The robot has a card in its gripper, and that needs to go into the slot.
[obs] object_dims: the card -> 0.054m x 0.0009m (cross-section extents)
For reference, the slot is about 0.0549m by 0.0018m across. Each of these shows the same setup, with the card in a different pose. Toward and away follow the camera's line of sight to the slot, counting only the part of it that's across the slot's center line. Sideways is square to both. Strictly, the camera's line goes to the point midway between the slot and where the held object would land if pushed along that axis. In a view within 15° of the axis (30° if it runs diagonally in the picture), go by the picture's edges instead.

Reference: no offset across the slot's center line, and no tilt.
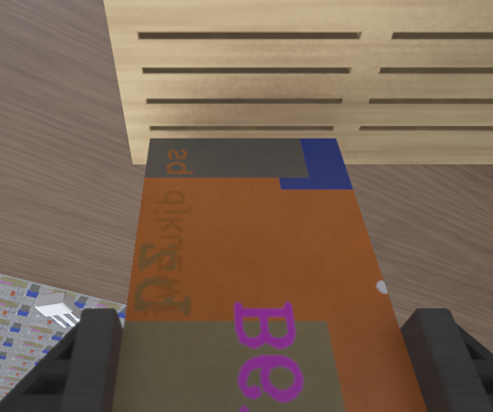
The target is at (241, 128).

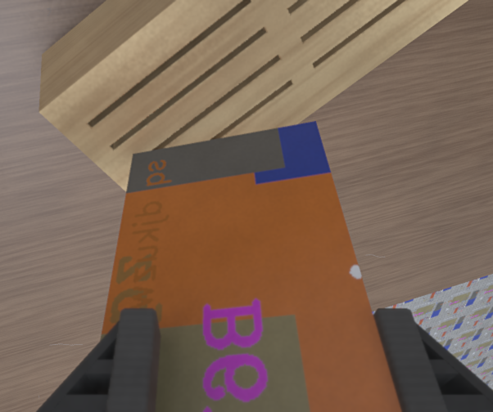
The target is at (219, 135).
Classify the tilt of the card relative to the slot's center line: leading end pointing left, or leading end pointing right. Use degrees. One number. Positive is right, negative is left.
20
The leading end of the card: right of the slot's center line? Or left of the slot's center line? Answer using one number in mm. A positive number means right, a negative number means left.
0
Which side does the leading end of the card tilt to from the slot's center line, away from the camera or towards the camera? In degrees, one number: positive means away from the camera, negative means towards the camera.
-1
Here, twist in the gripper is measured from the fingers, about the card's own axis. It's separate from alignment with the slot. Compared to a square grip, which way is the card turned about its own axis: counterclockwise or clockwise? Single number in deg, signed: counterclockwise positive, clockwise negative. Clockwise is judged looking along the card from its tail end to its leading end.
13
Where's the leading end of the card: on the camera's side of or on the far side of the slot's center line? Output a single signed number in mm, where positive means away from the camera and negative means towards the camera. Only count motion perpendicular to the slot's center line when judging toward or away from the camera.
-5
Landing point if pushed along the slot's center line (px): (212, 125)

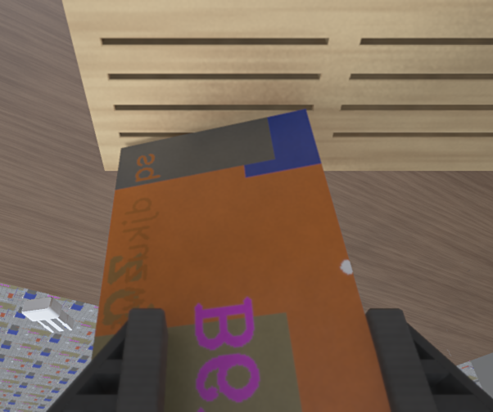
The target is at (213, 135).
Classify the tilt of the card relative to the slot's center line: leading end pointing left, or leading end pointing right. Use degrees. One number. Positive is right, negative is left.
-2
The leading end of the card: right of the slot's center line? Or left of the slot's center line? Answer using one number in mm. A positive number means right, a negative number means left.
-1
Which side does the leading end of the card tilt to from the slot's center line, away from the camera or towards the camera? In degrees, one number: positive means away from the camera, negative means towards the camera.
-3
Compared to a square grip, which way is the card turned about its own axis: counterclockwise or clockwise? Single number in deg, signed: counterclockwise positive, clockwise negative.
14
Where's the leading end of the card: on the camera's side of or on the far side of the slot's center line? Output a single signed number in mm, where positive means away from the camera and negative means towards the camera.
-3
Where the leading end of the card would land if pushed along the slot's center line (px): (209, 126)

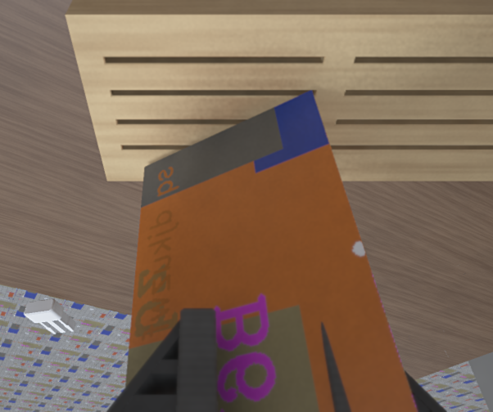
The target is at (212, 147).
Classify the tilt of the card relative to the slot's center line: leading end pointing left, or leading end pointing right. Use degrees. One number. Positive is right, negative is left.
-2
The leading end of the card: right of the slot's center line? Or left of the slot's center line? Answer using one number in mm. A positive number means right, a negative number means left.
3
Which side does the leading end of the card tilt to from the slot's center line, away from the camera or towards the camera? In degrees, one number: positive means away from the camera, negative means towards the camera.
-2
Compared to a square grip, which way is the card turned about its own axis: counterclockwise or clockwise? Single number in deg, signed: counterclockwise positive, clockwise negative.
30
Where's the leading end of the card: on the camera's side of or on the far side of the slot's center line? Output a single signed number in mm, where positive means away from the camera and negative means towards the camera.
-7
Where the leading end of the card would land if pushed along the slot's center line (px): (221, 128)

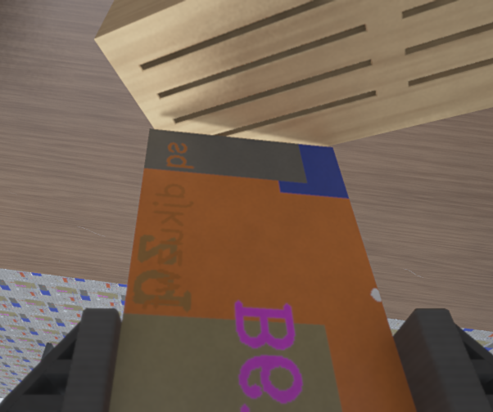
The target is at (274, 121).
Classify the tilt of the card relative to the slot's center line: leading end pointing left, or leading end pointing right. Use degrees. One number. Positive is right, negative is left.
-6
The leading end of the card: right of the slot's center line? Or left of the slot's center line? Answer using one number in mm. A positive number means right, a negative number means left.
-9
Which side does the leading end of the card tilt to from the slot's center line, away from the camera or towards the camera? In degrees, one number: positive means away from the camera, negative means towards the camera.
2
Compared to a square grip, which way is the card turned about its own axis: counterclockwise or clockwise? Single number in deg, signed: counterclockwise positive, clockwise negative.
-7
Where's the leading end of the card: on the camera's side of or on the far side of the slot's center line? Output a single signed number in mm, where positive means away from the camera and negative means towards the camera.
4
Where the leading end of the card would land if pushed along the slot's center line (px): (243, 131)

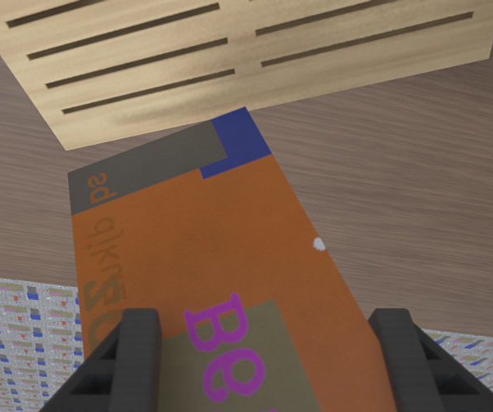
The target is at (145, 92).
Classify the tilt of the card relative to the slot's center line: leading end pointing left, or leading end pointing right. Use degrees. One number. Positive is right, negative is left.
-16
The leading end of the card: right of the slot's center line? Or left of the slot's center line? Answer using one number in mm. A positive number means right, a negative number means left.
5
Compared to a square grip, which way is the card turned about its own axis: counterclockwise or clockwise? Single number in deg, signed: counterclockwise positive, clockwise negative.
13
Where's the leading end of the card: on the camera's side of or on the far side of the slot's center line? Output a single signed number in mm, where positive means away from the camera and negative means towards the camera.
5
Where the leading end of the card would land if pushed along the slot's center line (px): (160, 108)
